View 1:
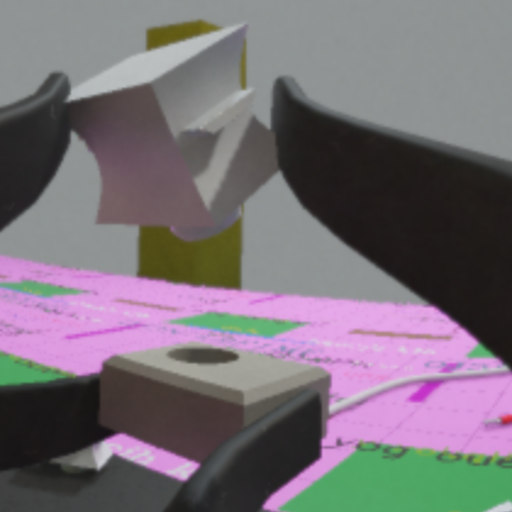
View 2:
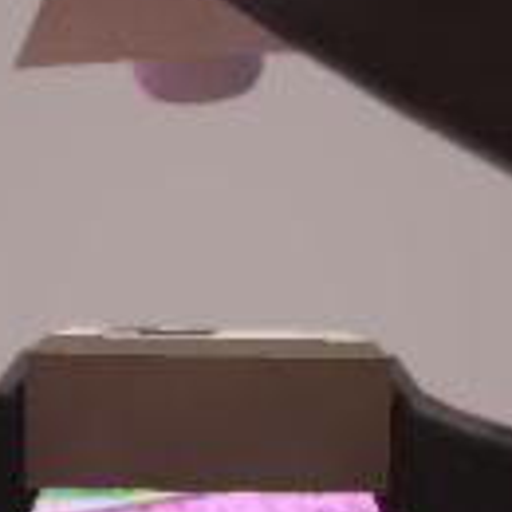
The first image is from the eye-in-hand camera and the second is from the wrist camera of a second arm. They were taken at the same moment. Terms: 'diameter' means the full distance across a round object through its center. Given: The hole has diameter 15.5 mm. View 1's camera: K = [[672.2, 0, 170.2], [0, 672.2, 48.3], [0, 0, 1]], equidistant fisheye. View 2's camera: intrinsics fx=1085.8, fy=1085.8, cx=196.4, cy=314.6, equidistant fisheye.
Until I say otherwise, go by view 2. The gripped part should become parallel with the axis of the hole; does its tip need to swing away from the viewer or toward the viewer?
Toward
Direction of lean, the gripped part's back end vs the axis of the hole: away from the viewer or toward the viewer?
Toward
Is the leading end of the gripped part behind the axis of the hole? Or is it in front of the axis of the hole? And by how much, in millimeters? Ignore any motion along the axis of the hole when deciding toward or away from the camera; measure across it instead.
4.5 mm in front
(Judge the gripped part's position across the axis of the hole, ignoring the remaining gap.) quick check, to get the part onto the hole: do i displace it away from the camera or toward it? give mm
away from the camera, 4.5 mm
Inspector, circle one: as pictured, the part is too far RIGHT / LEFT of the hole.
Right
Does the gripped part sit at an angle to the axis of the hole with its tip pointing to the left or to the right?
Right
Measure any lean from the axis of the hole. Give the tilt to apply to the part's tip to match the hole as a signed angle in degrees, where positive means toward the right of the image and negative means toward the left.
-6°
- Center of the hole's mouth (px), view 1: (202, 355)
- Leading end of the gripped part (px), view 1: (210, 222)
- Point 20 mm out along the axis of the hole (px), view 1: (207, 263)
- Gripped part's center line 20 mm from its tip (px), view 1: (170, 135)
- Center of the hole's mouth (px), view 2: (160, 331)
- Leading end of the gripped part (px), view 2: (199, 82)
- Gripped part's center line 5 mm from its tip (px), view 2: (196, 41)
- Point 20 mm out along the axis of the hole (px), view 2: (163, 163)
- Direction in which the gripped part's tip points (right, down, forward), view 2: [0.08, 0.84, 0.54]
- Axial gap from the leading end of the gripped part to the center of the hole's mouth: 29.0 mm
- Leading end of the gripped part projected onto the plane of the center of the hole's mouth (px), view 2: (195, 333)
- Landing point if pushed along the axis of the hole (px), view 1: (204, 362)
